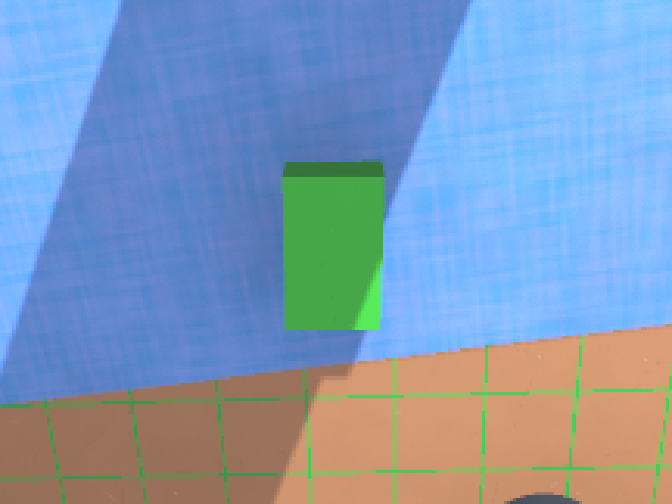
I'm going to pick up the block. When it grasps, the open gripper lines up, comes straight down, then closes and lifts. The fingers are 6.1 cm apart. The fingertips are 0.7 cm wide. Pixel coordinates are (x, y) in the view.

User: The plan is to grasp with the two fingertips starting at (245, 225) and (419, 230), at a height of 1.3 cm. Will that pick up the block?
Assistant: Yes
